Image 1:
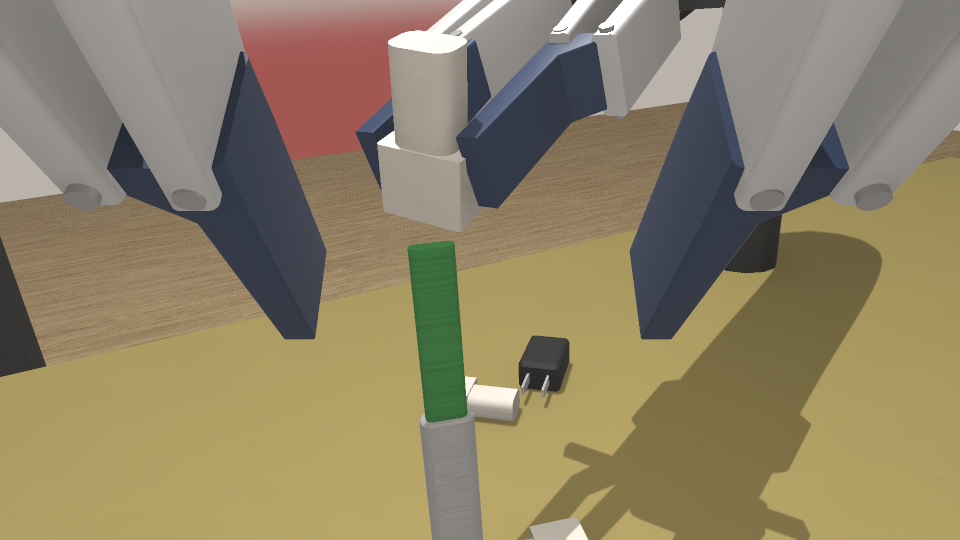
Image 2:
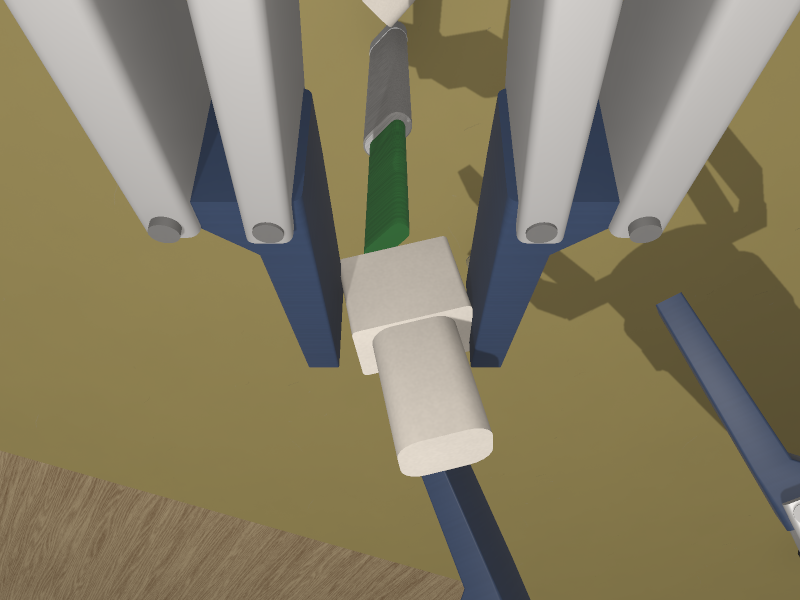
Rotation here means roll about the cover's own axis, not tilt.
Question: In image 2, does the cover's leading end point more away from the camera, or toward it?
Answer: Away
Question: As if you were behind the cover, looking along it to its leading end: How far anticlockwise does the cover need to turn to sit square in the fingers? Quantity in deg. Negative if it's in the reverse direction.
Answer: -6.3
